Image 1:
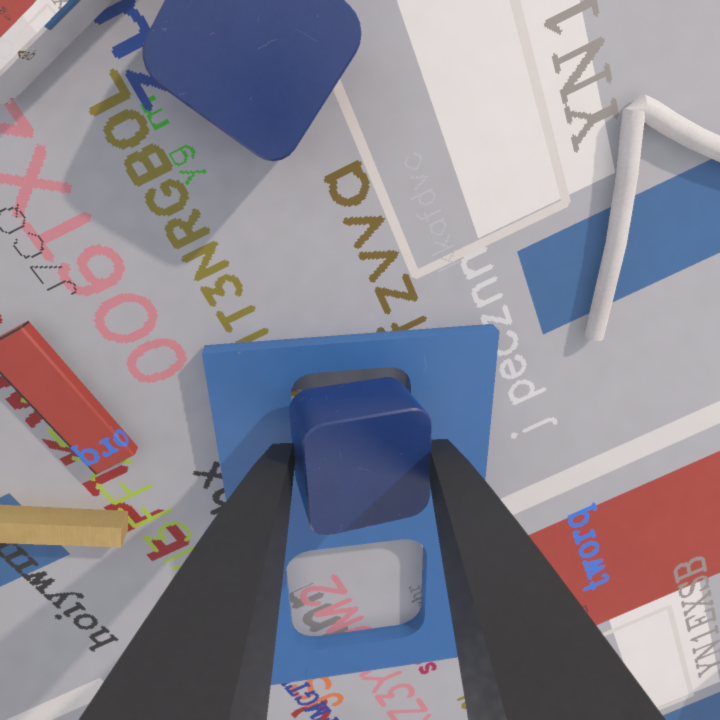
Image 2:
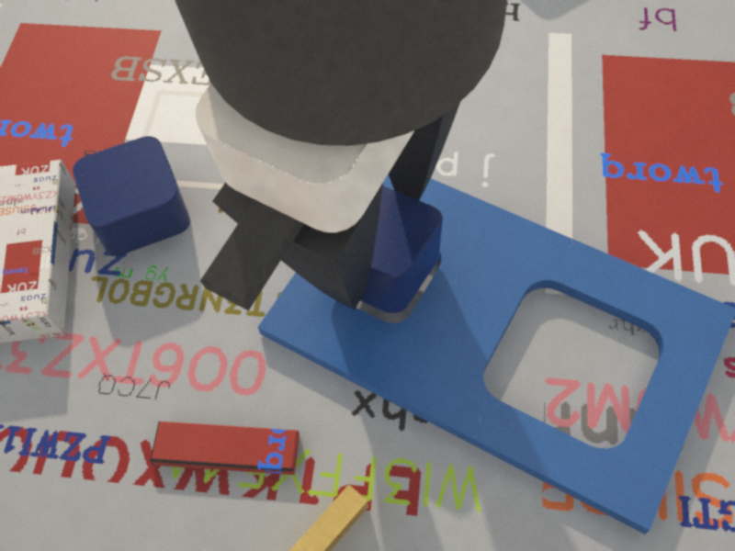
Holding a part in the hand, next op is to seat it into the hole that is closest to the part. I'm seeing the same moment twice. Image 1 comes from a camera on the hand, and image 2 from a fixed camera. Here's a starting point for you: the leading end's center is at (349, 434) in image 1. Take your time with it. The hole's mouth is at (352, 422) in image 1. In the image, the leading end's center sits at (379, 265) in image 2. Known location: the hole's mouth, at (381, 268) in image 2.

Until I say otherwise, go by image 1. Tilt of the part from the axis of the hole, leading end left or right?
left

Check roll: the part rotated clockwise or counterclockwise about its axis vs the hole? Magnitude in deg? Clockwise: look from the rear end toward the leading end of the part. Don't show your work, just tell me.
0°

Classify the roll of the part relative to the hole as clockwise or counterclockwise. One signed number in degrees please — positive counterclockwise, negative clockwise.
0

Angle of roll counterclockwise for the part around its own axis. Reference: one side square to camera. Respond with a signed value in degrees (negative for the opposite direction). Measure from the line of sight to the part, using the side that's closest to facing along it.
-22
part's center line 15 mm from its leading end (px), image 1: (362, 458)
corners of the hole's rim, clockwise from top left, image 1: (288, 375), (411, 365), (409, 465), (298, 476)
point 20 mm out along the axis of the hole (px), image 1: (361, 457)
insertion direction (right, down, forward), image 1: [-0.14, -0.42, 0.90]
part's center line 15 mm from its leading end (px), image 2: (380, 240)
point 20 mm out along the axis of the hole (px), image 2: (379, 242)
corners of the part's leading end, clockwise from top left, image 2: (362, 217), (442, 251), (398, 317), (315, 279)
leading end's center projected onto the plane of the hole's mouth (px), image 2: (380, 273)
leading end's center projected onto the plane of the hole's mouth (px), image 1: (347, 424)

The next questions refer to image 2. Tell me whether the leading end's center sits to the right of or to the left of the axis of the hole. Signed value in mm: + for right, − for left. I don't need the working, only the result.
-0.5

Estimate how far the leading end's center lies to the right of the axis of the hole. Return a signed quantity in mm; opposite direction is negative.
-0.5
